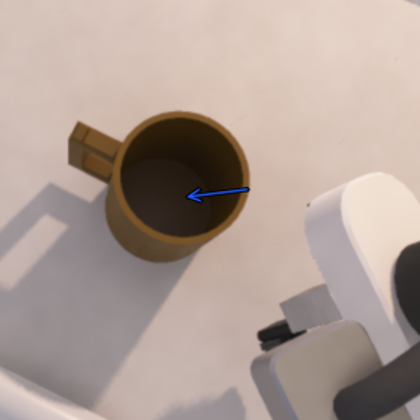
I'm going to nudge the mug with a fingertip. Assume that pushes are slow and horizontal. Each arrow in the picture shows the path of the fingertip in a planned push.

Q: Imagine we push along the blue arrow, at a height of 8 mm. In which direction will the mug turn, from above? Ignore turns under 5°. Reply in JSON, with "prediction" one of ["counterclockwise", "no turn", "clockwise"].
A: {"prediction": "no turn"}
